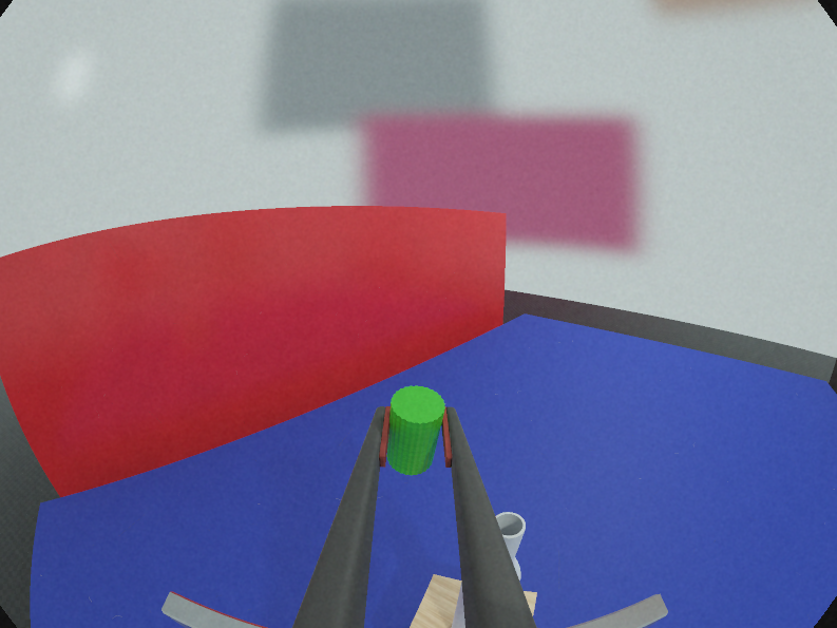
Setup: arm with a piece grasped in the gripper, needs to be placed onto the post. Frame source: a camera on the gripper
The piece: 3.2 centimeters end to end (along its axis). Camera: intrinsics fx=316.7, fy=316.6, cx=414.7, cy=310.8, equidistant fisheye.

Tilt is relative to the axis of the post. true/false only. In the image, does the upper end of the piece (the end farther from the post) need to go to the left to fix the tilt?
true
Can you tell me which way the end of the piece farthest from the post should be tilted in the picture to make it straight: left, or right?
Left
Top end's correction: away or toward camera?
away
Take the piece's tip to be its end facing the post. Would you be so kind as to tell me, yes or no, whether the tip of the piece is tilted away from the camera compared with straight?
Yes
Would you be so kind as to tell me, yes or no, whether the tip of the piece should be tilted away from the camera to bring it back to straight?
No
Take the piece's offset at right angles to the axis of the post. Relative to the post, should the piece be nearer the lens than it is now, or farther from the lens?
Nearer
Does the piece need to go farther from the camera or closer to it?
Closer to the camera, by 31 mm.
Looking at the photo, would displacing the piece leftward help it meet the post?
No
